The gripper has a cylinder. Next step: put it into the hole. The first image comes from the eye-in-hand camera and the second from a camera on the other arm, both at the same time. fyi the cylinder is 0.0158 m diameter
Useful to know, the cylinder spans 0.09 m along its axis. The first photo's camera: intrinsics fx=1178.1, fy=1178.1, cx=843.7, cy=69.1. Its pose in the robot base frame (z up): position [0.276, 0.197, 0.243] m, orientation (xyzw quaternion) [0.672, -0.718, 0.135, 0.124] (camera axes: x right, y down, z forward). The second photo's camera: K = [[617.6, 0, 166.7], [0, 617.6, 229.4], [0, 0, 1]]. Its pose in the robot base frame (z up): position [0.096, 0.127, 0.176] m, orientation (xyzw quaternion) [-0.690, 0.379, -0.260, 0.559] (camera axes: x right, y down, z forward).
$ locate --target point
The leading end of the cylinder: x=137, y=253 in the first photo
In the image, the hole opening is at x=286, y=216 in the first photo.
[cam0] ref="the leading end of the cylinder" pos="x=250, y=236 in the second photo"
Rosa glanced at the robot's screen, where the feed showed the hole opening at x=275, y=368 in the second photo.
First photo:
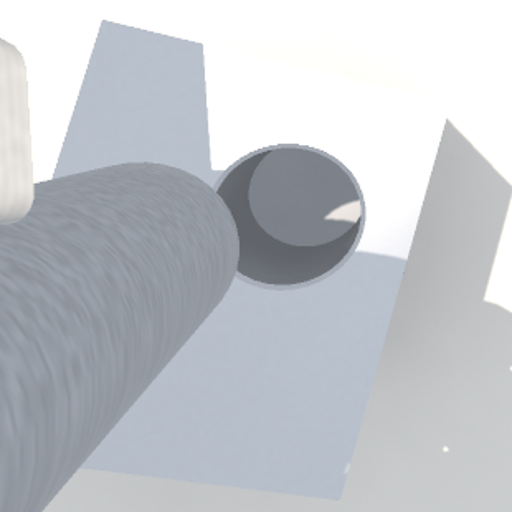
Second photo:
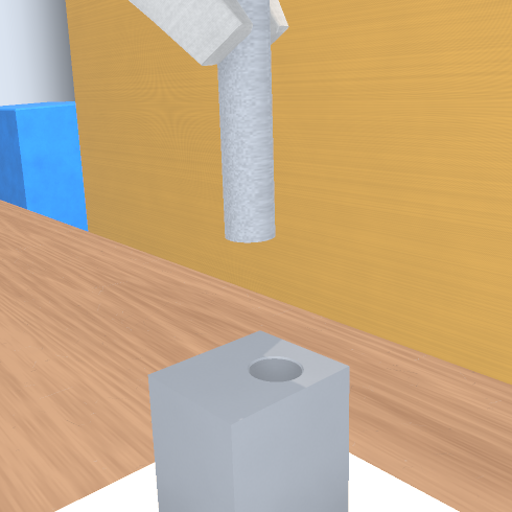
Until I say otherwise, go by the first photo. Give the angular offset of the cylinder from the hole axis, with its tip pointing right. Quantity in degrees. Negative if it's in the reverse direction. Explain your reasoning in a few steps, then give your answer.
Tip at x=137, y=253
30 mm back along its center line: x=42, y=310
If it were straight, that would be at x=42, y=310
The difference has a component of 0.0 px left
At about 18.72 px/mm, that's 0.0 / 18.72 = 0.0 mm
Its back end leans asin(0.0 / 30) = 0° that way
Answer: 0
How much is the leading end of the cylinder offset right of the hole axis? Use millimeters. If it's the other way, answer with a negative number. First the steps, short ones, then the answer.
Tip at x=137, y=253, hole at x=286, y=216
Gap along the axis ≈ 43.3 mm
Pushed straight in, it lands at x=209, y=210
Its miss has a component of 78.0 px left
Scale that way ≈ 9.12 px/mm
Offset = 78.0 / 9.12 = 8.6 mm
Answer: -8.6
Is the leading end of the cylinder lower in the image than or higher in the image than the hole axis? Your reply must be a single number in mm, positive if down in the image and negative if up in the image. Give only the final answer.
-1.0
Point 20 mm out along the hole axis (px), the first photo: x=271, y=233
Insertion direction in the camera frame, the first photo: [-0.36, 0.03, 0.93]
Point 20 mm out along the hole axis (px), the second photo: x=273, y=310
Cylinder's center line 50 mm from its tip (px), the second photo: x=244, y=74
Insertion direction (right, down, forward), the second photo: [0.06, 0.97, 0.24]
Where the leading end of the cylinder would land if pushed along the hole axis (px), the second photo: x=254, y=361
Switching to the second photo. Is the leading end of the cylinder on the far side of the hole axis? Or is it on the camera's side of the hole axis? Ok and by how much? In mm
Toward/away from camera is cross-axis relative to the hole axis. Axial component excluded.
Far side, 5.3 mm
